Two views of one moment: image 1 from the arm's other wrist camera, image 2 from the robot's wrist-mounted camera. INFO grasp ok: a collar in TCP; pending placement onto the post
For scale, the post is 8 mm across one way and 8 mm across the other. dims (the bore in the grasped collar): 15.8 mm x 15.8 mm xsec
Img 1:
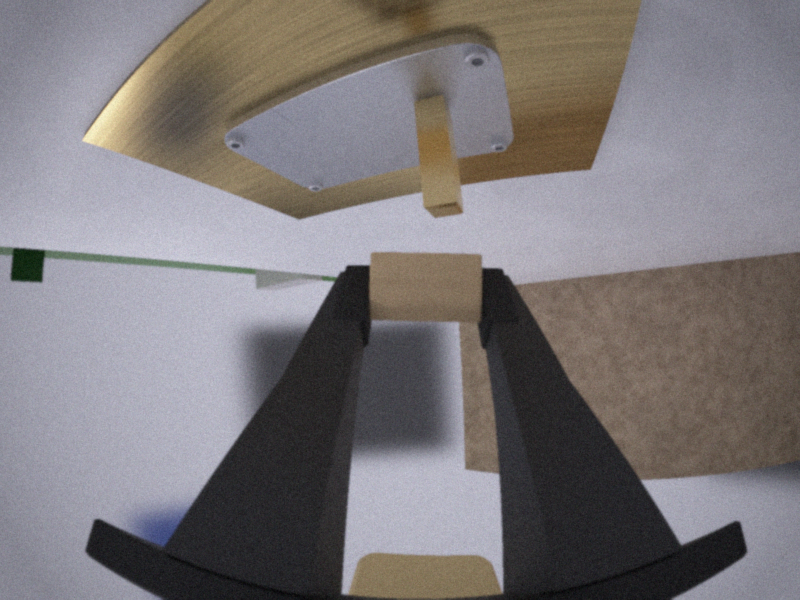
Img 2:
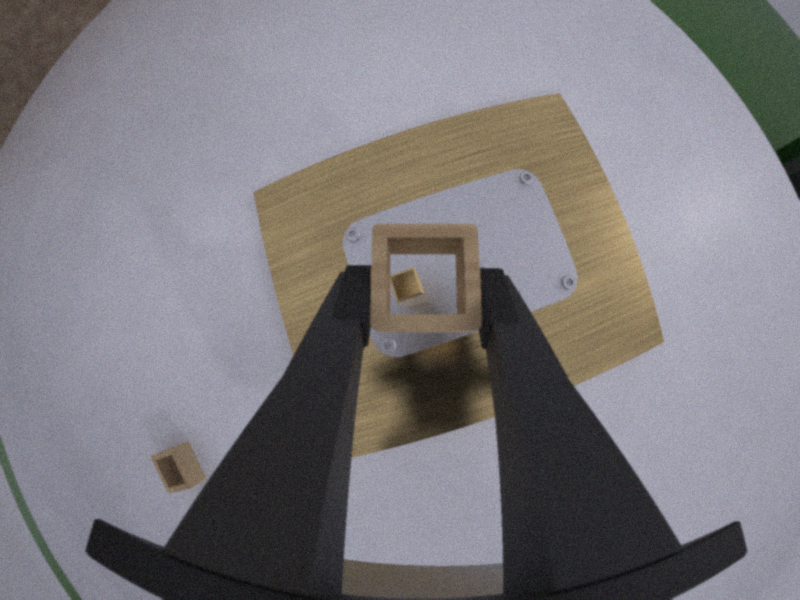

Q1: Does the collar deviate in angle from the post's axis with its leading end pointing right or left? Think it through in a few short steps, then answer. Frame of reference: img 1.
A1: Leading end at (425, 259)
10 mm back along its center line: (424, 304)
If it were straight, that would be at (428, 303)
The difference has a component of 4.0 px left
At about 4.48 px/mm, that's 4.0 / 4.48 = 0.9 mm
Its back end leans asin(0.9 / 10) = 5° that way, so its leading end points right
Answer: Right
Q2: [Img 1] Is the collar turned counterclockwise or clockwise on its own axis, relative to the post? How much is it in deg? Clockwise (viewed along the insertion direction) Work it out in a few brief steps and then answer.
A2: Across its leading end, its midline runs from (376, 258) to (474, 260)
Matched to the post, that would run from (381, 260) to (474, 258)
So it's rolled about 18° clockwise
Answer: 18 degrees clockwise
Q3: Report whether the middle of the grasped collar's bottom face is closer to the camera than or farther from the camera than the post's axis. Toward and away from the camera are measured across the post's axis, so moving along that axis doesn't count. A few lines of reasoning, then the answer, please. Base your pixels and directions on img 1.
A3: Leading end at (425, 259), post at (444, 212)
Gap along the axis ≈ 11.6 mm
Pushed straight on, it lands at (421, 211)
Its miss has a component of 3.0 px closer to the camera
Scale that way ≈ 1.36 px/mm
Offset = 3.0 / 1.36 = 2.2 mm
Answer: Closer
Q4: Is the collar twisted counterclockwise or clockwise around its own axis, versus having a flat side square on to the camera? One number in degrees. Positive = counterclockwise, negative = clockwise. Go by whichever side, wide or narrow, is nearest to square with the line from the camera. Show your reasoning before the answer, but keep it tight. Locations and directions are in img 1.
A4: Across its leading end, its midline runs from (376, 258) to (474, 260)
Square to the camera, that would run from (377, 259) to (474, 260)
So it's rolled about 1° clockwise
Answer: -1
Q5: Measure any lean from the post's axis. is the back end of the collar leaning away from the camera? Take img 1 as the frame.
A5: yes
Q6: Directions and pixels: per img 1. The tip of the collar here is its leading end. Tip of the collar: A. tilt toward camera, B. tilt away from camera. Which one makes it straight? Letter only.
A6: B
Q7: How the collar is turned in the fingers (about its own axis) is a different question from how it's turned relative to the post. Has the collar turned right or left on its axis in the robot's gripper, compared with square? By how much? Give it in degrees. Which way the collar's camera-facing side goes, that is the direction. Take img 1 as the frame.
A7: 1 degree left
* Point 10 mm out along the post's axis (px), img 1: (448, 253)
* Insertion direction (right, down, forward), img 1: [-0.06, -0.99, 0.08]
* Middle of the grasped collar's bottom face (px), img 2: (423, 286)
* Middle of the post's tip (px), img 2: (405, 284)
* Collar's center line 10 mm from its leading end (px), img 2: (425, 278)
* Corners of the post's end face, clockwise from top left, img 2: (390, 277), (413, 269), (420, 292), (397, 299)
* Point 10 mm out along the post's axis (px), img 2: (401, 279)
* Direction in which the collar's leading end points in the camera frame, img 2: [0.02, 0.14, 0.99]
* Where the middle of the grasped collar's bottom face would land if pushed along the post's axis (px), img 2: (425, 290)
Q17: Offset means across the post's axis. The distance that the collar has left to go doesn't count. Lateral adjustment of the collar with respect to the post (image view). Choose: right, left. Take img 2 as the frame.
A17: Left
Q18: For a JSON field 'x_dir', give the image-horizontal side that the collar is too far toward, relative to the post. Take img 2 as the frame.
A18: right
